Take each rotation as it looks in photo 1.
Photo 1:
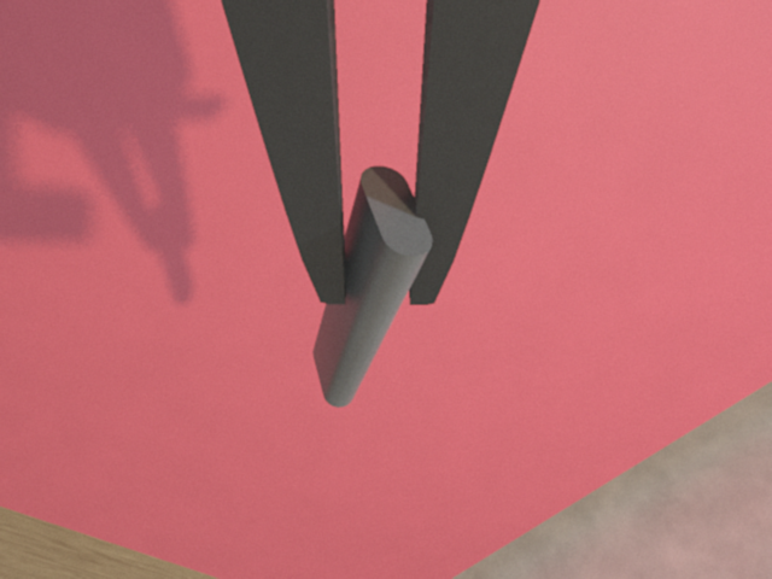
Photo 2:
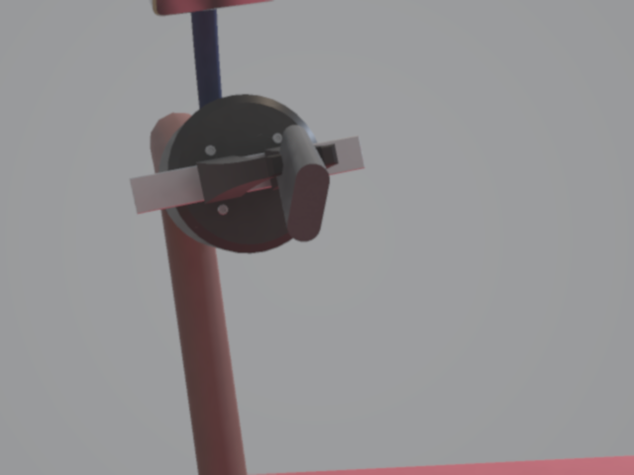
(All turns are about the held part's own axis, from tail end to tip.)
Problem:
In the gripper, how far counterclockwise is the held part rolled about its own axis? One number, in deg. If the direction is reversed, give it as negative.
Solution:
18
